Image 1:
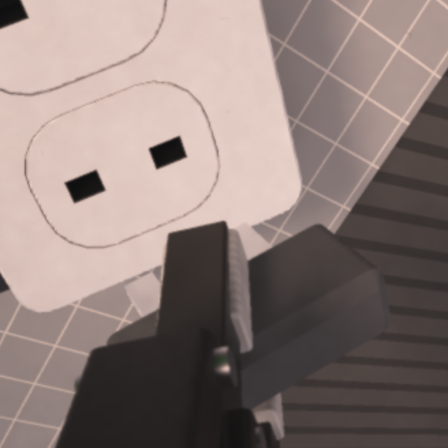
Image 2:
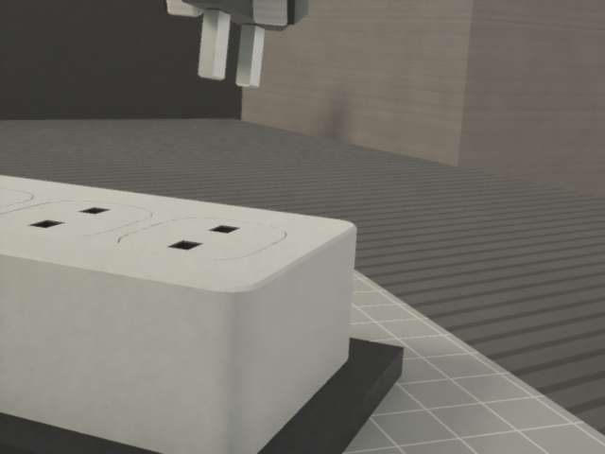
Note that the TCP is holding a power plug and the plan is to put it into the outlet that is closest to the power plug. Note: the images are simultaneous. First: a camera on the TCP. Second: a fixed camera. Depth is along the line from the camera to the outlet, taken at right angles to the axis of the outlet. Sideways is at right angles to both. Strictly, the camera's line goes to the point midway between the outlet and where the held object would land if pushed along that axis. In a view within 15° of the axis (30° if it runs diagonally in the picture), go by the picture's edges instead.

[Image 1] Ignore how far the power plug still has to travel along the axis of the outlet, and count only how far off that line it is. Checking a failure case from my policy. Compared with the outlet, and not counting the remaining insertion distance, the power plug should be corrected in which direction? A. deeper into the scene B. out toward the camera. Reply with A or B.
B

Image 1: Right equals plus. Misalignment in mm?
2.5 mm

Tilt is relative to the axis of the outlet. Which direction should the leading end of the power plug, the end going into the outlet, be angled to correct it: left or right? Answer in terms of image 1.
right
